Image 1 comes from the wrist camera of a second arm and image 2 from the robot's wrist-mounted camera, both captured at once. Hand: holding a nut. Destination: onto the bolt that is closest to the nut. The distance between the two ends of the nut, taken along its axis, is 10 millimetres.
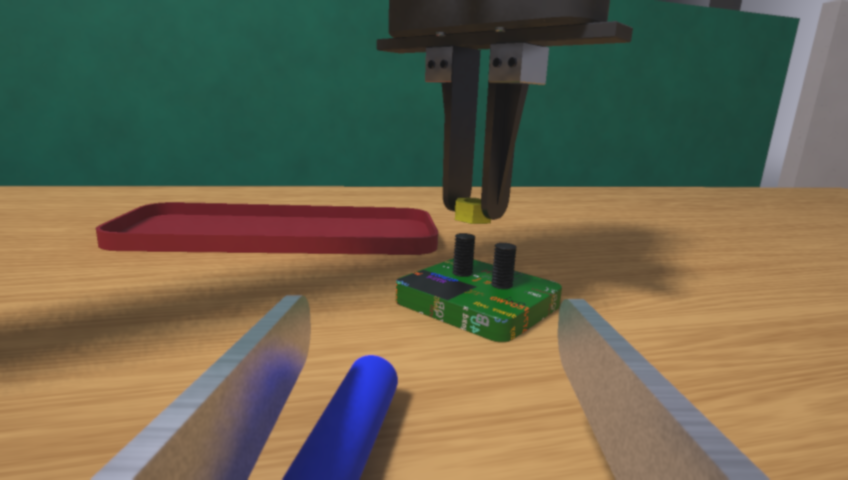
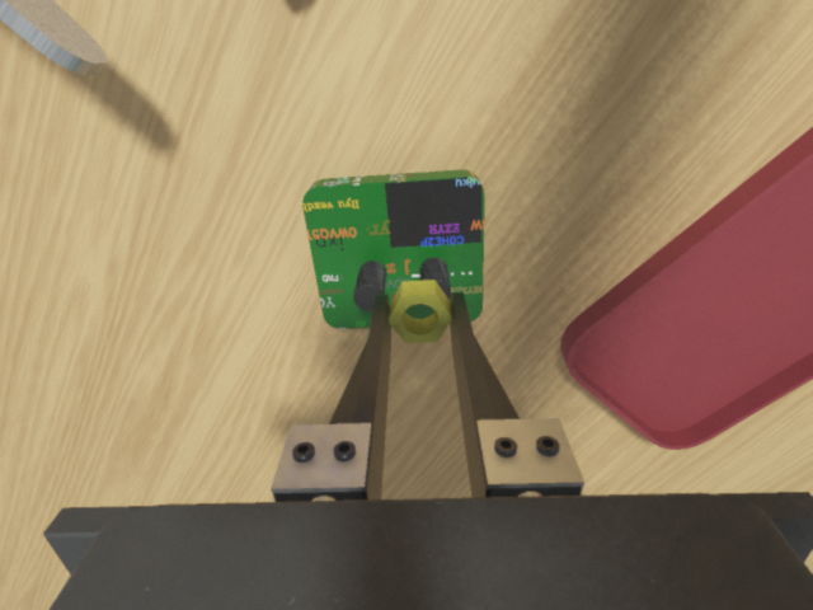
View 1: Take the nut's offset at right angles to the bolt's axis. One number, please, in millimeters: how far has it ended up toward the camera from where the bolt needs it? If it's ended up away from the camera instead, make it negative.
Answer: +5 mm

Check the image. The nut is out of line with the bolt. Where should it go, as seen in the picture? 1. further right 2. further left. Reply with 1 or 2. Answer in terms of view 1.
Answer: 2

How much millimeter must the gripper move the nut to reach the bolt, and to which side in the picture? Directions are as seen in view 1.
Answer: 4 mm to the left
